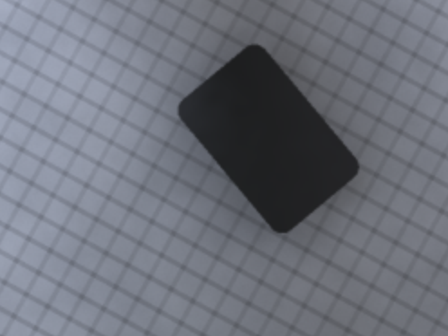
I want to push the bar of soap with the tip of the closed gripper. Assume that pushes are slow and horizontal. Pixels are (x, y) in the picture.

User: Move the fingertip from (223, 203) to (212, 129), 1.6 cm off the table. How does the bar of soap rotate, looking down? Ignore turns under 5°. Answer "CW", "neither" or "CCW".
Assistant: CW
